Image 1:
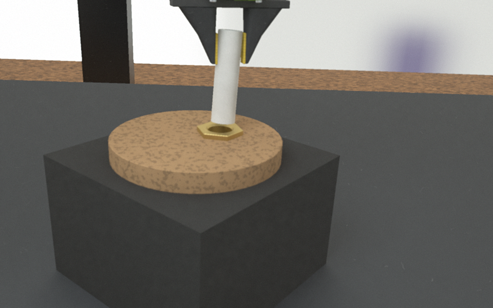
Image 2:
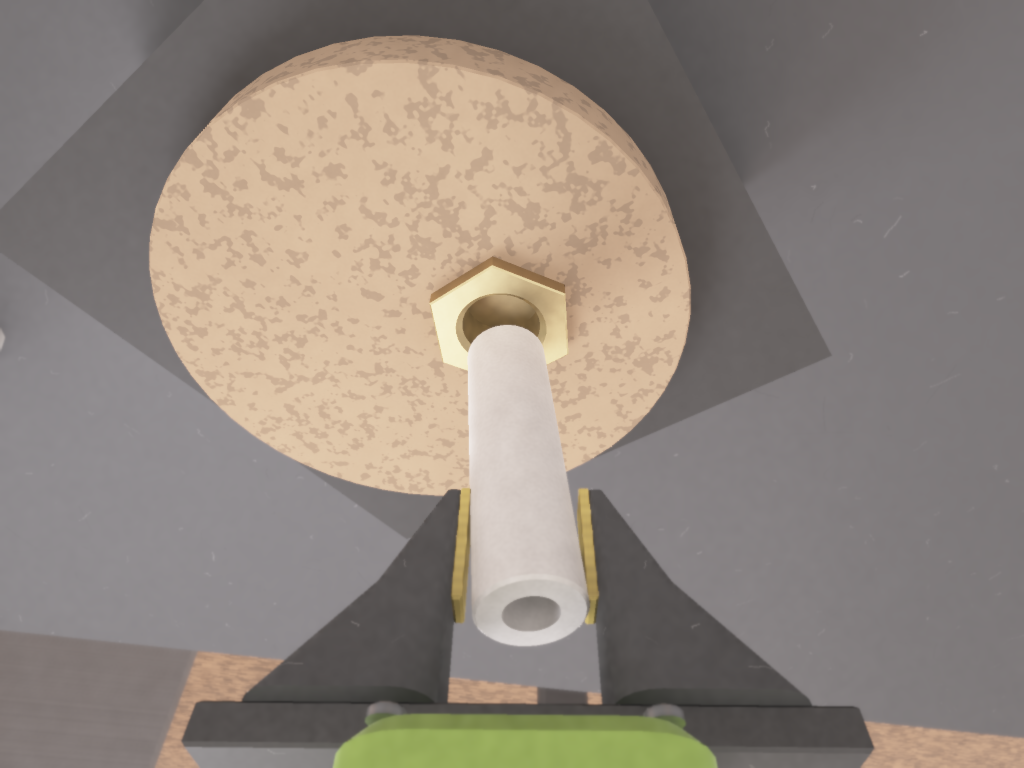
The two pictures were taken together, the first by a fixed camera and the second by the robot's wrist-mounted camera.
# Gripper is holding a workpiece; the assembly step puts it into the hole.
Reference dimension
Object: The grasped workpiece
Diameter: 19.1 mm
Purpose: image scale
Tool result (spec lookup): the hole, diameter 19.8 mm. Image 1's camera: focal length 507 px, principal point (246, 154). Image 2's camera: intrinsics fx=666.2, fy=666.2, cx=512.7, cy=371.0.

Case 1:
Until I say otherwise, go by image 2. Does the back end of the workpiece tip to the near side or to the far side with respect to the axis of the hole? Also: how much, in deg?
near side, 6.3°

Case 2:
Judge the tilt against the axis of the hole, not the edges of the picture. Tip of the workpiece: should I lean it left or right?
Right.

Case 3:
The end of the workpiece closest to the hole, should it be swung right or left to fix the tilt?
It should be swung right.

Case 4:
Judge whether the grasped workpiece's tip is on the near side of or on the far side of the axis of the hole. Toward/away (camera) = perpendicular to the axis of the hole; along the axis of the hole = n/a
far side
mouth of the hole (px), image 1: (220, 128)
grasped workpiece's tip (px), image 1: (222, 121)
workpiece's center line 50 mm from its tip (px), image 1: (228, 59)
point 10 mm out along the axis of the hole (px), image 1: (220, 116)
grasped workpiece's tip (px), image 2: (506, 357)
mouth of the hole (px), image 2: (501, 330)
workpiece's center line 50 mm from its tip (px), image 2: (521, 509)
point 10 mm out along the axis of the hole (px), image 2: (500, 356)
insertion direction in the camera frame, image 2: [0.01, -0.67, 0.74]
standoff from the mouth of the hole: 7 mm
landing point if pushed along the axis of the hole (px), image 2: (506, 340)
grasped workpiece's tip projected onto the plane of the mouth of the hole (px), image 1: (222, 129)

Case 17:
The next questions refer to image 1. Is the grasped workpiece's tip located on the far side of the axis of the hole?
no

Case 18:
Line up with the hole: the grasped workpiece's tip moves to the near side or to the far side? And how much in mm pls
far side, 3 mm
